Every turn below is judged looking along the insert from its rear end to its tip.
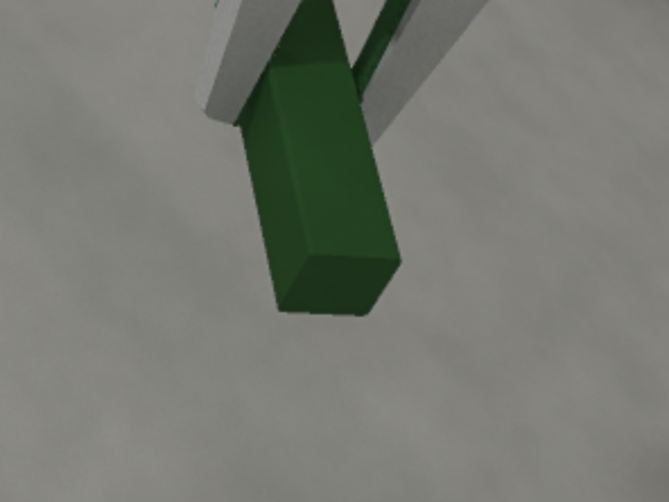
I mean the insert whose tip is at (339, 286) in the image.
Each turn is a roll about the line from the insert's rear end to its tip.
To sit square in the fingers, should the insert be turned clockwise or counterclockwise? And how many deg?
Counterclockwise, 14°
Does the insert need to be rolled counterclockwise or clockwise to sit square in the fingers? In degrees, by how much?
Counterclockwise, 14°
